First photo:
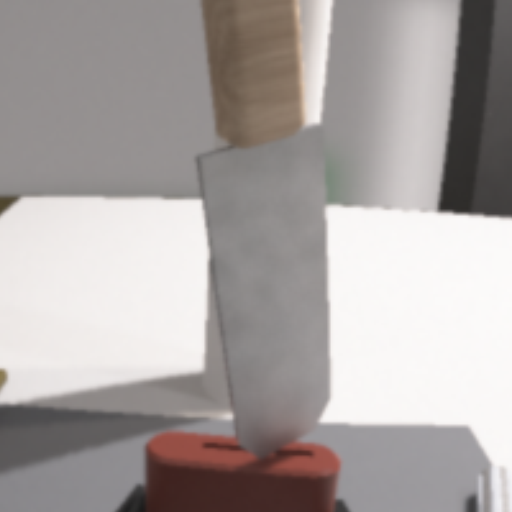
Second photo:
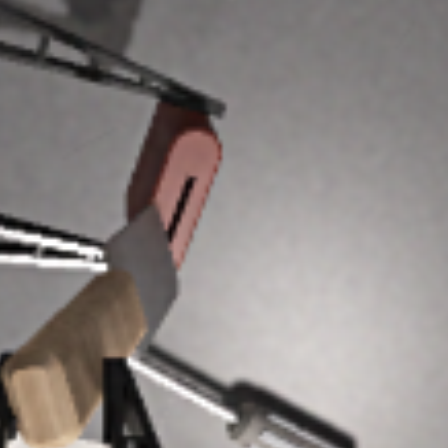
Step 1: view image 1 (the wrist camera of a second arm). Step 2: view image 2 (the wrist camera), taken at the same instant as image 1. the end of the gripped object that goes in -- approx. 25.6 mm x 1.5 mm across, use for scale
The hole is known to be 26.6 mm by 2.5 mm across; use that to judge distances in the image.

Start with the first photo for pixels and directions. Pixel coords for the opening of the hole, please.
(257,449)
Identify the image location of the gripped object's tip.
(287,443)
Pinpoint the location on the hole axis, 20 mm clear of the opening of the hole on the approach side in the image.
(264,373)
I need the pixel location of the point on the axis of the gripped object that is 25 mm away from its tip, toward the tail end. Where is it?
(281,361)
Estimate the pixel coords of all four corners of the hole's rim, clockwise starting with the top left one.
(203,442), (313,451), (313,456), (202,447)
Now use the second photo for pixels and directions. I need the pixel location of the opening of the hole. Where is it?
(176,219)
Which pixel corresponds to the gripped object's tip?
(168,244)
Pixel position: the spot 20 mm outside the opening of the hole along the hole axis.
(182,247)
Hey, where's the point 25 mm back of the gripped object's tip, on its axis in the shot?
(155,260)
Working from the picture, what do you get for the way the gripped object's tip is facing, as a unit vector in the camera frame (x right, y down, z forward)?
[0.22, 0.02, 0.98]
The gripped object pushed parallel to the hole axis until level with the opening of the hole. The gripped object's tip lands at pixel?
(167,240)
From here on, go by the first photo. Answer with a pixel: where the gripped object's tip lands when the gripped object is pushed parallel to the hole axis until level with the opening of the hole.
(286,452)
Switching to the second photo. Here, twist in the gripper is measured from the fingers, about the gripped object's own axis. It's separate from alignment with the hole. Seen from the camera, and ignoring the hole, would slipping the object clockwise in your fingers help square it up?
Yes
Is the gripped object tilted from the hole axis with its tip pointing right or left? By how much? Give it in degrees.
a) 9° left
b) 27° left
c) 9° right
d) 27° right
c
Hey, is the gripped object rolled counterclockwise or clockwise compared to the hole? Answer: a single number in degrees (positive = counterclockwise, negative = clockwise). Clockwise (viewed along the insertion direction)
35
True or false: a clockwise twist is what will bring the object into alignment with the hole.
True
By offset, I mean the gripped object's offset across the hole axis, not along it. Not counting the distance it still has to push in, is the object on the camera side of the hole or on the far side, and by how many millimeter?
On the far side, 6 mm.
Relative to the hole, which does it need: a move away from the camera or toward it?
toward
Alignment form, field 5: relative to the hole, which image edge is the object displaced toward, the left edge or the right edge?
Left edge
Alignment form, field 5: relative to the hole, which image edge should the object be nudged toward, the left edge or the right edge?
Right edge
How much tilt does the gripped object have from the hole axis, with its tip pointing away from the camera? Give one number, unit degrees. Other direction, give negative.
15
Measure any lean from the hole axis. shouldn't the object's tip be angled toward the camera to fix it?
yes
